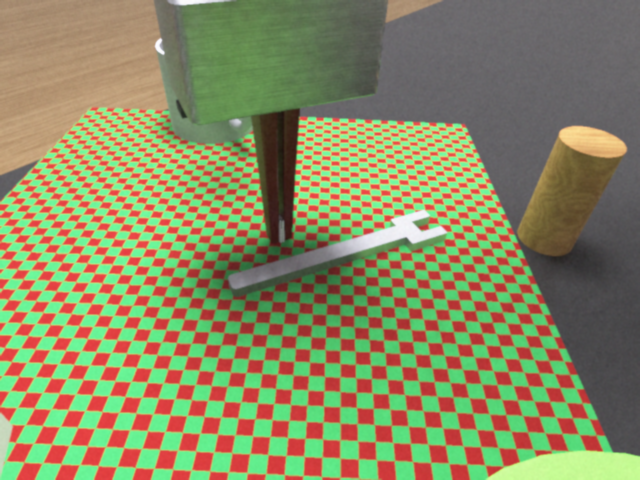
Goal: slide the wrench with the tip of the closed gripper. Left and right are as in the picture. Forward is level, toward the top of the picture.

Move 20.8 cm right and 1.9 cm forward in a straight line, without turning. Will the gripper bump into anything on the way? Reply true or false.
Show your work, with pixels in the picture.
Path of the gripper's tip: (279, 237) to (542, 227)
Height above the table: 0.4 cm to 0.4 cm
After 6.1 cm, a finger hits the wrench at (367, 234).
Answer: true
